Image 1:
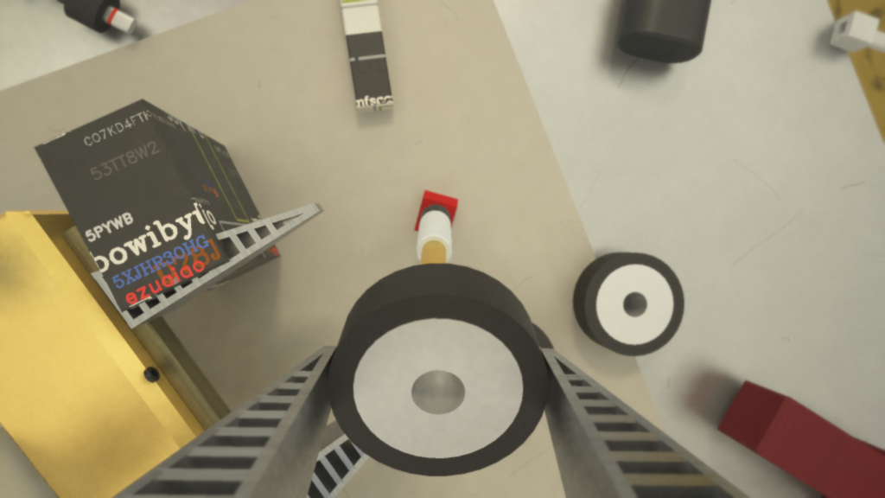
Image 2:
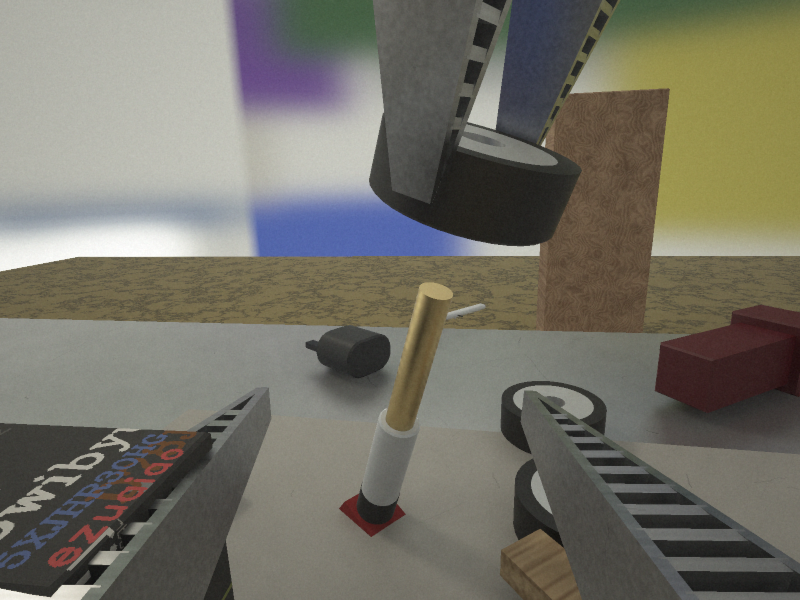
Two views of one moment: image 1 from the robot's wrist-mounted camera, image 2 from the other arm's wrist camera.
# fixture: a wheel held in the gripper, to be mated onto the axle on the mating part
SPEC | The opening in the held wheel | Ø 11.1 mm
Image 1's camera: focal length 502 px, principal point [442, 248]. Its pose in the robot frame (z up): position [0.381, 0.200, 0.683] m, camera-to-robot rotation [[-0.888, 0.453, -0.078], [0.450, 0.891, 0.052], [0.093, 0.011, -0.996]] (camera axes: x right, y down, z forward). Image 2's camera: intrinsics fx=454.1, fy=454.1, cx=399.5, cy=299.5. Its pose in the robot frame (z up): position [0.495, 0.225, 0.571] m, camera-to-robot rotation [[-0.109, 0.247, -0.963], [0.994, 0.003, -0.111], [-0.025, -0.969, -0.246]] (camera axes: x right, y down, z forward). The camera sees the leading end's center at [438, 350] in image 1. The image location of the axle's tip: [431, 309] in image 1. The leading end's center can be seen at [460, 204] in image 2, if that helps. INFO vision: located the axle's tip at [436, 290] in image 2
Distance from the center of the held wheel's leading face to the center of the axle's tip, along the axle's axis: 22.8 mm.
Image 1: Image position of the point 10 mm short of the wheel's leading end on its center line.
[438, 376]
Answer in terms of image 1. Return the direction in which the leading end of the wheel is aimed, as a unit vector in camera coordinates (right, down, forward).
[0.00, -0.37, 0.93]
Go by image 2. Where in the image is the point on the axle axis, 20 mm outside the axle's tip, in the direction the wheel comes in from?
[456, 218]
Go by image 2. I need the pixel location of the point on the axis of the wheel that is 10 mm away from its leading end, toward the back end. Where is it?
[473, 163]
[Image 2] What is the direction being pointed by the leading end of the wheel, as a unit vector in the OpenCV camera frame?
[-0.24, 0.84, 0.49]
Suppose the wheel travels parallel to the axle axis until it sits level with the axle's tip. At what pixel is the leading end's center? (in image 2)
[437, 287]
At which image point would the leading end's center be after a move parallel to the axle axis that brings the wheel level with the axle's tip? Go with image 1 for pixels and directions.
[439, 306]
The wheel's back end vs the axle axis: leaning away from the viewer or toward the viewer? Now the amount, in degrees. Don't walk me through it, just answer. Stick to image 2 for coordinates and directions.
1° toward
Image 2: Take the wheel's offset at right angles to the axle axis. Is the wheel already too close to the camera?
No
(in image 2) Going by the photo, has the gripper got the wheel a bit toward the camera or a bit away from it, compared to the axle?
A bit away from the camera, 2 mm.
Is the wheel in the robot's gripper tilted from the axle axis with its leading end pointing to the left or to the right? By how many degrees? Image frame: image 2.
2° left
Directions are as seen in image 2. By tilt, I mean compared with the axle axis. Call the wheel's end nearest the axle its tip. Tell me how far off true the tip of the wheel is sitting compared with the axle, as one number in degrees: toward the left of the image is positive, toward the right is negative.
2°
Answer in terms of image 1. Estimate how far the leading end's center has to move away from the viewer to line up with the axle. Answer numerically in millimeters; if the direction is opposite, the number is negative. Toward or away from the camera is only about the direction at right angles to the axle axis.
1
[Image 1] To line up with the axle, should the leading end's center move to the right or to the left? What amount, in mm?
2 mm left
